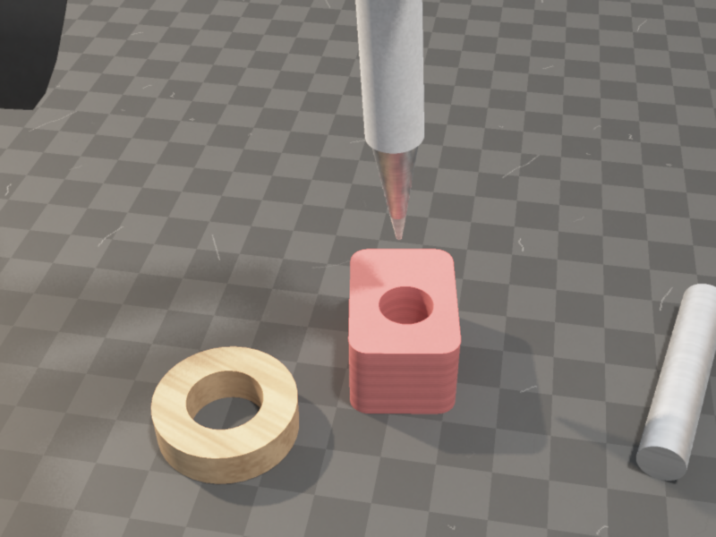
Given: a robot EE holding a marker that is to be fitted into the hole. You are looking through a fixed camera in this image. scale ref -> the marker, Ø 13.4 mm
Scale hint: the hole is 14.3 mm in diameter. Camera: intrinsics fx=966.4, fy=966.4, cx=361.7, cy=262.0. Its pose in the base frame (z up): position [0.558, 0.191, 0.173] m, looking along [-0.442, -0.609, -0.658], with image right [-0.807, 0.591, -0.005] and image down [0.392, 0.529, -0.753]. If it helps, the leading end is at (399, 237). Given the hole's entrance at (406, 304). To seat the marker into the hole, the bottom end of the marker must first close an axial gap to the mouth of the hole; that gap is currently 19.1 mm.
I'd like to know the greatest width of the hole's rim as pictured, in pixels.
55 px
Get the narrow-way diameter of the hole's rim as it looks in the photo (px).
38 px
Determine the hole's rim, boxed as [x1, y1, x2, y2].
[378, 286, 433, 324]
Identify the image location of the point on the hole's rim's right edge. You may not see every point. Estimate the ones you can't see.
(433, 305)
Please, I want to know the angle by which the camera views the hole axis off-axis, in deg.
46 degrees
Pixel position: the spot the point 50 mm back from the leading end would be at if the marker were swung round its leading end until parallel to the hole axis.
(403, 58)
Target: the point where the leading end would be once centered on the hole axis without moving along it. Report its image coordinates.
(408, 248)
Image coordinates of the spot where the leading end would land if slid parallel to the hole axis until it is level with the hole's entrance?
(397, 293)
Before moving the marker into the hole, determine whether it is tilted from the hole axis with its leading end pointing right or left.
Right
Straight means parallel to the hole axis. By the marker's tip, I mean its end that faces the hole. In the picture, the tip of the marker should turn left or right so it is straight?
left
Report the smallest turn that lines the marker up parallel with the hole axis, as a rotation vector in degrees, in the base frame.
[1, -4, 0]
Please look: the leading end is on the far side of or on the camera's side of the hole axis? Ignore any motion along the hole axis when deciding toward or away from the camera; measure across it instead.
Far side
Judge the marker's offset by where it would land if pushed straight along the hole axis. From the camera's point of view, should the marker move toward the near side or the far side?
Toward the near side.
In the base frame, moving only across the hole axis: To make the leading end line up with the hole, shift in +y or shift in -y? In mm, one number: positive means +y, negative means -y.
5
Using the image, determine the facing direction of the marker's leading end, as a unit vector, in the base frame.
[-0.07, -0.01, -1.00]
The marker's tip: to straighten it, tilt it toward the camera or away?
Toward, by 3°.
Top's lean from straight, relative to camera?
3° toward the camera.
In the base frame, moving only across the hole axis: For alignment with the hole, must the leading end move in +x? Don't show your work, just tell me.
Yes
